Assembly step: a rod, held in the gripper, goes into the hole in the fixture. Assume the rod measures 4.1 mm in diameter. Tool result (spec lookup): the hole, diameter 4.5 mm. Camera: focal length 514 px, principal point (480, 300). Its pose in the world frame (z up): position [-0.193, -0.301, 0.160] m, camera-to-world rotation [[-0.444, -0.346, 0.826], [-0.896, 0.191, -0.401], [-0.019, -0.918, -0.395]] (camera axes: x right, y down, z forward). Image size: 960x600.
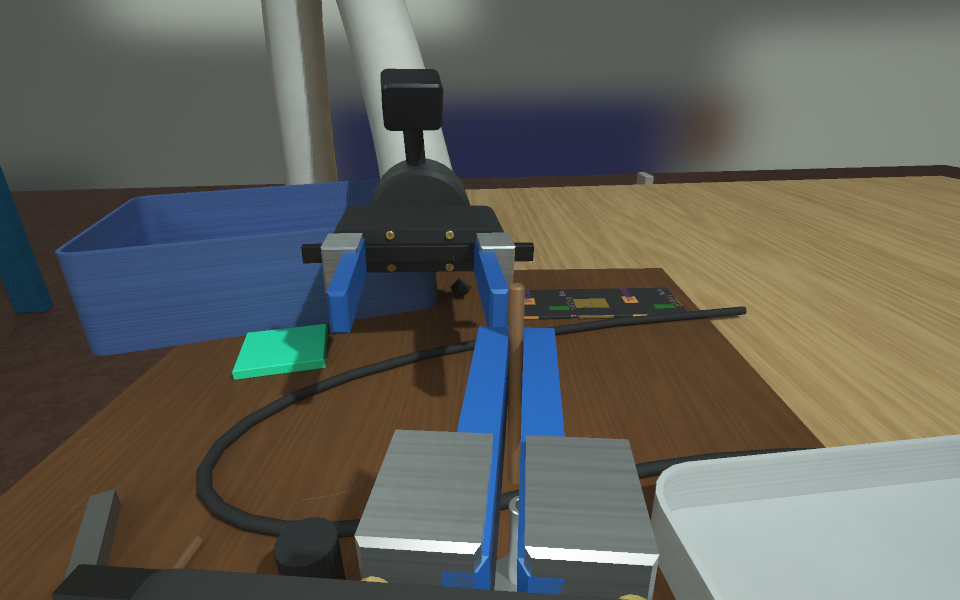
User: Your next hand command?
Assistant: Move the rod 2.2 mm right. Then slide it straight in.

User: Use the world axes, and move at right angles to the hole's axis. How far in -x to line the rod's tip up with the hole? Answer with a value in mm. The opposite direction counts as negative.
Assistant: +1.1

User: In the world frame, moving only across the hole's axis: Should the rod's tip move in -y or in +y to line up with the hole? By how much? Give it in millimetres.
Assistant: -y, 1.9 mm

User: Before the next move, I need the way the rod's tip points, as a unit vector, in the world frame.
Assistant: [0.00, 0.00, -1.00]

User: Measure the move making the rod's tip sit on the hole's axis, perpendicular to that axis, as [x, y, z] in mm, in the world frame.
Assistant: [-1.1, -1.9, 0.0]

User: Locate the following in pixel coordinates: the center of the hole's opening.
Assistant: (521, 504)

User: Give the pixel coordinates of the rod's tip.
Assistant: (514, 480)

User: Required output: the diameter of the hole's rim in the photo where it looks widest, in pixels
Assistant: 14 px

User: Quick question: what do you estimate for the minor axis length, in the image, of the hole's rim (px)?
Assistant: 11 px

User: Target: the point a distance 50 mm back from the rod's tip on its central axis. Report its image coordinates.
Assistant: (516, 335)

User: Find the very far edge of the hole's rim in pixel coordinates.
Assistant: (521, 499)

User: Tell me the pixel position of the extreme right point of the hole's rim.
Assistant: (528, 504)

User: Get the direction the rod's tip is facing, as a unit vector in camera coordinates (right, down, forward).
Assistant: [0.02, 0.92, 0.40]

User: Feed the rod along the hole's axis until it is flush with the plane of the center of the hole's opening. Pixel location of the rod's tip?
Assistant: (514, 504)

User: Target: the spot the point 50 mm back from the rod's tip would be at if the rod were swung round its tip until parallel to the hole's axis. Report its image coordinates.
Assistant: (516, 335)
